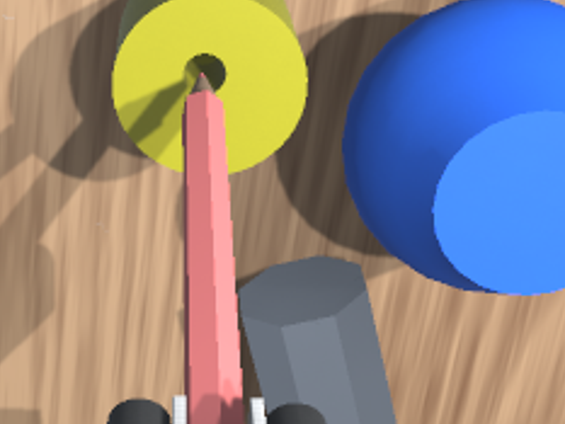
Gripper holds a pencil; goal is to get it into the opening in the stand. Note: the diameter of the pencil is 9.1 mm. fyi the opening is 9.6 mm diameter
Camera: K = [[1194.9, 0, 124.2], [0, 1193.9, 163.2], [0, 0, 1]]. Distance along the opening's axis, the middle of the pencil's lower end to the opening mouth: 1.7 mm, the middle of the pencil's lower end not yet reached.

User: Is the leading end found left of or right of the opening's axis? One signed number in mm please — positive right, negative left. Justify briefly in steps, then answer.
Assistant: Leading end at (201, 74), opening at (204, 74)
Gap along the axis ≈ 1.7 mm
Pushed straight in, it lands at (201, 71)
Its miss has a component of 3.3 px left
Scale that way ≈ 4.53 px/mm
Offset = 3.3 / 4.53 = 0.7 mm
=> -0.7
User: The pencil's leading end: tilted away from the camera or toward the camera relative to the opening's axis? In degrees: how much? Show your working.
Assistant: If it were straight, the pencil would be seen about 19° from end-on
It's seen about 29° from end-on
Its rear end leans 29 - 19 = 10° away from the camera, so its leading end points toward the camera
=> 10° toward
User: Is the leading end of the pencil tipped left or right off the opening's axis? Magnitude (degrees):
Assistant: 1° right
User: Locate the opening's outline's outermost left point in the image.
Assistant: (183, 75)
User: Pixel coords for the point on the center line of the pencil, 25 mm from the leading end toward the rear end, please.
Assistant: (203, 133)
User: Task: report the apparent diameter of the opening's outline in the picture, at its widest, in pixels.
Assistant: 43
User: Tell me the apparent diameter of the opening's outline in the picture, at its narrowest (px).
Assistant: 41
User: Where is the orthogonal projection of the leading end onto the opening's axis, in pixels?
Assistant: (204, 76)
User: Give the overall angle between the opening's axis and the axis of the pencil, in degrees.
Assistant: 10
